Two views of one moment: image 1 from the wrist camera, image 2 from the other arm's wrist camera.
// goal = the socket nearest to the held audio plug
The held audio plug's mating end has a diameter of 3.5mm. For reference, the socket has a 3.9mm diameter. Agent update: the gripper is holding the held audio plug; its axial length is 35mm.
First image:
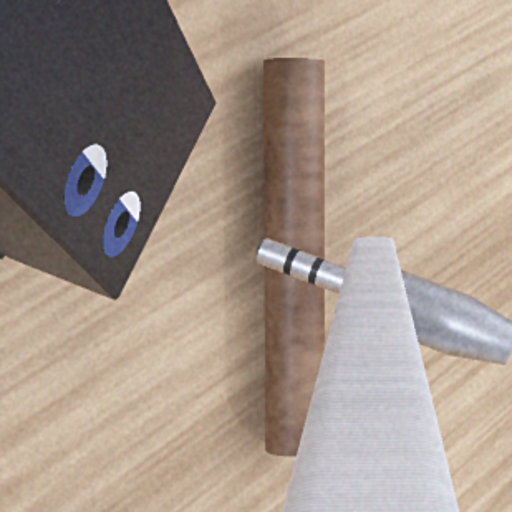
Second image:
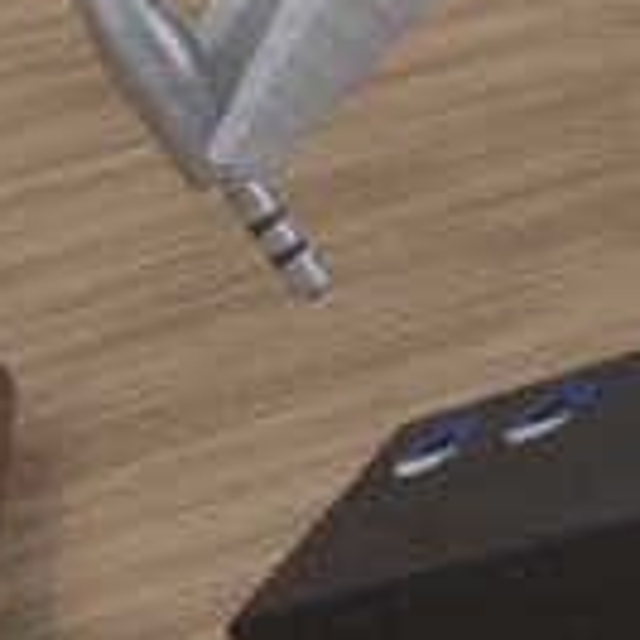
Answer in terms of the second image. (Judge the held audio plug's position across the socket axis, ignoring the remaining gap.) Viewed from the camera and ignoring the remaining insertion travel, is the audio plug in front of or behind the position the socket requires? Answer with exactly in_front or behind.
in_front
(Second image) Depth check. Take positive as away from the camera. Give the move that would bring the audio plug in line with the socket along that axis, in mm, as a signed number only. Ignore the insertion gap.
+3.1
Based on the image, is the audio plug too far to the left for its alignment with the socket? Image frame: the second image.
Yes
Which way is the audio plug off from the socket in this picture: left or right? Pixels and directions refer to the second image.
left
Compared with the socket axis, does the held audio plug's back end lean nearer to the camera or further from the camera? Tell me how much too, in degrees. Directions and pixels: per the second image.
1 degree further
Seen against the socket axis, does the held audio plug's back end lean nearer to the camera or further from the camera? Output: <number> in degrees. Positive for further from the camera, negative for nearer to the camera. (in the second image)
1
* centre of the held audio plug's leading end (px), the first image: (259, 249)
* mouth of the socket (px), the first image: (121, 224)
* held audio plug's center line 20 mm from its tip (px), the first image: (402, 303)
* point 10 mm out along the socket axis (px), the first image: (188, 250)
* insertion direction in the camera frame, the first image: [-0.92, -0.35, 0.19]
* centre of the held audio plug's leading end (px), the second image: (316, 293)
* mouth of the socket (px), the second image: (437, 445)
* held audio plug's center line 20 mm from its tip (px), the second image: (191, 113)
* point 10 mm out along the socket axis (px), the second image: (379, 359)
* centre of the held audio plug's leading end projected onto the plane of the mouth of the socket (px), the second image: (429, 461)
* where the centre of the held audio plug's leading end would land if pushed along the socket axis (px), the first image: (129, 200)
